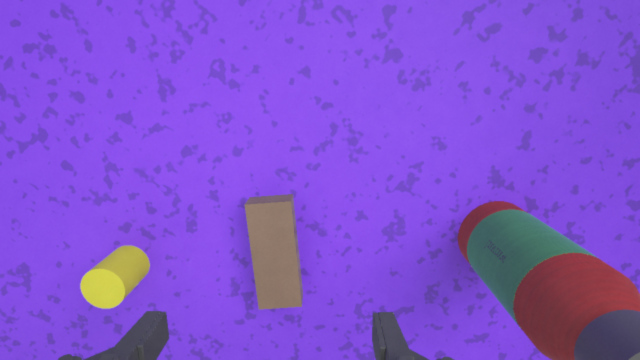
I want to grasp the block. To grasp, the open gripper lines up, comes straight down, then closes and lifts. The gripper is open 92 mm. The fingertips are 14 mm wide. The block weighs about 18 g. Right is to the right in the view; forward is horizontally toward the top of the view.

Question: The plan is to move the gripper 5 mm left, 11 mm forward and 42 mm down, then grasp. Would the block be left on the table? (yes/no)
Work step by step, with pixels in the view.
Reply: Open fingertips: [188, 260] and [355, 261]
Their height above the table: 10 mm
Way in: clear.
The fingers overlap it by 3 mm from their tips.
Width at the pads: 24 mm
Once gripped, the pads press on it head-on.
Weight: about 18 g
Center of mass: [275, 252], 4 mm horizontally from the middle of where it's gripped
The pads can hold that.
Answer: no

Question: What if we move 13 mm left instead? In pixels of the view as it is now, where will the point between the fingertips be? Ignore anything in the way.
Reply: [240, 325]

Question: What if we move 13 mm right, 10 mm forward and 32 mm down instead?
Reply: [302, 271]

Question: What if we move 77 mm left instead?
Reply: [100, 324]
